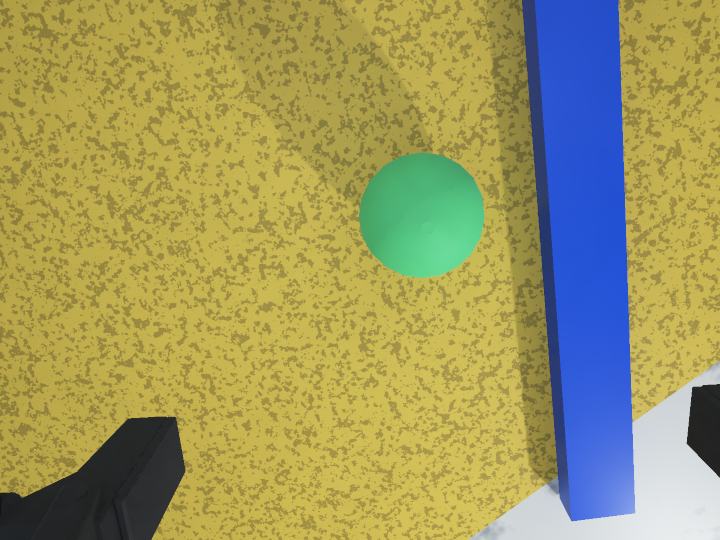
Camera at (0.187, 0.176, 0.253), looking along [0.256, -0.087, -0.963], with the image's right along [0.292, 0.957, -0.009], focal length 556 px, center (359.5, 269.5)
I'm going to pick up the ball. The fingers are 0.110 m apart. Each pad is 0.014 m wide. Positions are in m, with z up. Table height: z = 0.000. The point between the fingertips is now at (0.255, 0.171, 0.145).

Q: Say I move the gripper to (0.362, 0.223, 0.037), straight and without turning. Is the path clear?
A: Yes.

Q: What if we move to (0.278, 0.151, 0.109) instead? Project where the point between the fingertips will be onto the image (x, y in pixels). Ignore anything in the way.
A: (372, 446)
